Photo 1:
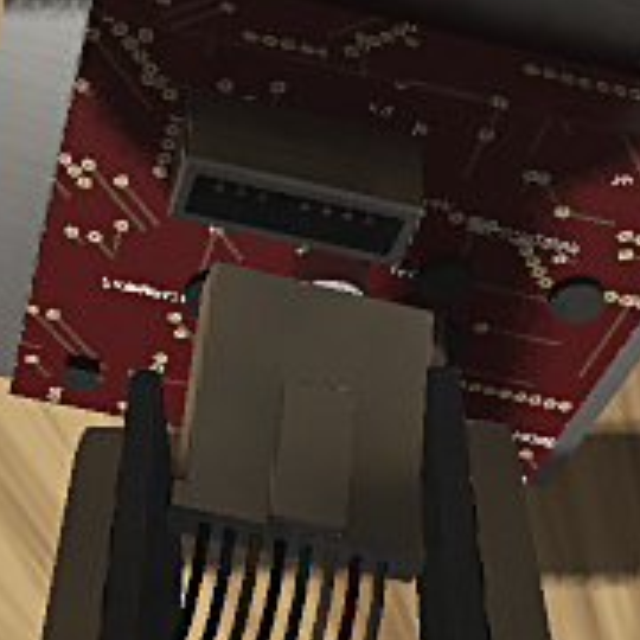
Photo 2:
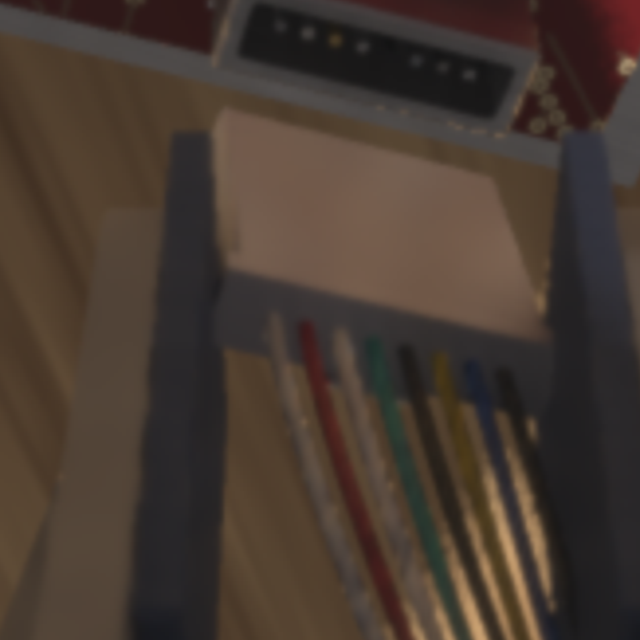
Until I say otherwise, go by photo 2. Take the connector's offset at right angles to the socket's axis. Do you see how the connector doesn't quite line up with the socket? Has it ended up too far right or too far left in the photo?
It's ended up too far left.

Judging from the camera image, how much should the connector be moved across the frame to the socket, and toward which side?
2.3 mm toward the right

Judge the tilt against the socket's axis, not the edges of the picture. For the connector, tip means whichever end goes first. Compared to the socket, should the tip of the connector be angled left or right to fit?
Right.

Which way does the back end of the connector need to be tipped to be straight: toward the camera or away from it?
The back end needs to be tipped away from the camera.

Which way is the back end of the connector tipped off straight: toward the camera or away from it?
The back end is tipped toward the camera.

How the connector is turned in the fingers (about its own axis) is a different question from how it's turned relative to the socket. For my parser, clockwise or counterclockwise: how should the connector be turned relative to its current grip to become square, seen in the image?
counterclockwise

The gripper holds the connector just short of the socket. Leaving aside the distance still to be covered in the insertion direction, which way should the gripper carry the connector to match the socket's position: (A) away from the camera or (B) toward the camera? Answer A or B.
B

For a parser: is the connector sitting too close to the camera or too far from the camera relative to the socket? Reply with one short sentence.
It is too far from the camera.
